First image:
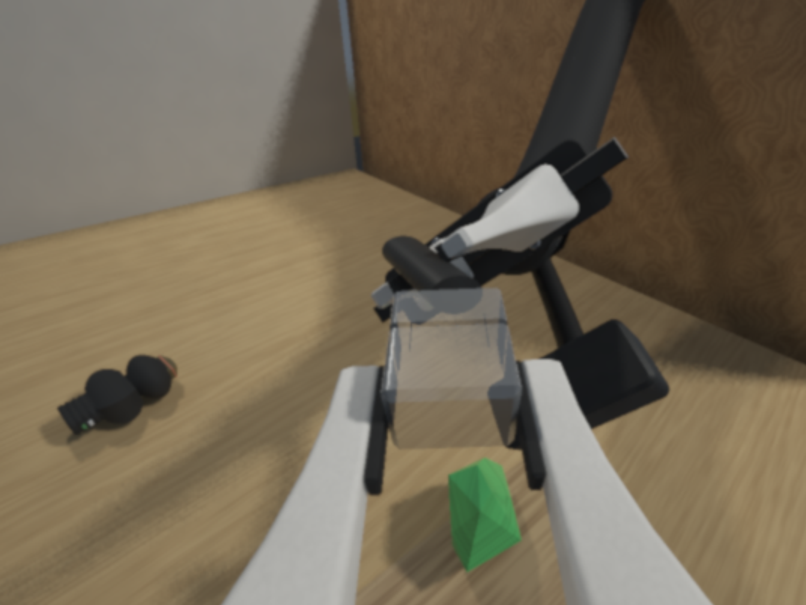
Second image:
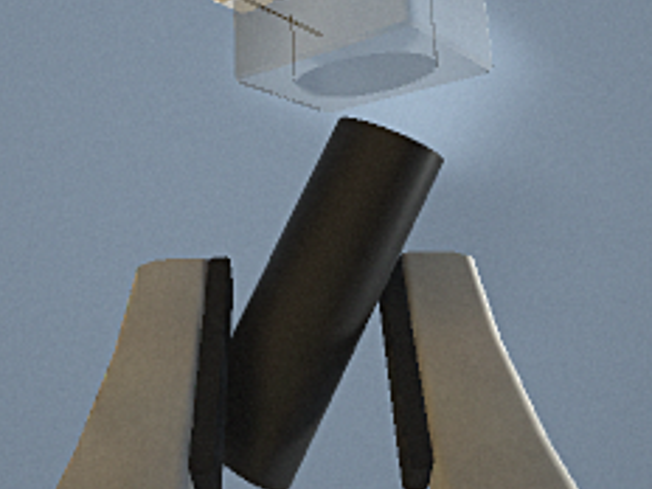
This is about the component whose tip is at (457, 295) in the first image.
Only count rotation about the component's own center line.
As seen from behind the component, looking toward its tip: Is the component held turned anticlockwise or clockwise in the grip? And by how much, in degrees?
27° clockwise

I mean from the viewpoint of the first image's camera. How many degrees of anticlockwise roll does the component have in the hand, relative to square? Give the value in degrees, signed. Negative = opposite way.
27

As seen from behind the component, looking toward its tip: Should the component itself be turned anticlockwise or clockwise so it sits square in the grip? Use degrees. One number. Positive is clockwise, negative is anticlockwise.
-27
